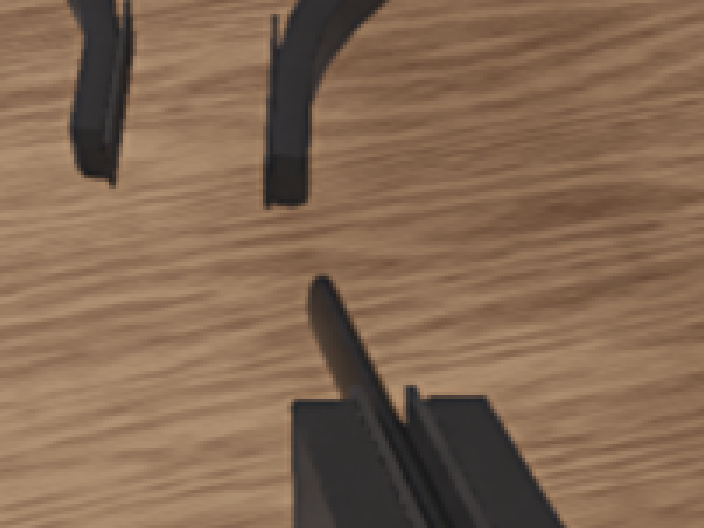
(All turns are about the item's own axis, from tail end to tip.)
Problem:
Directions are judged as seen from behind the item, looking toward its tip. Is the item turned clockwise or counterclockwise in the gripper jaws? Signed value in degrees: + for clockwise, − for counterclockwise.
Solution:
-3
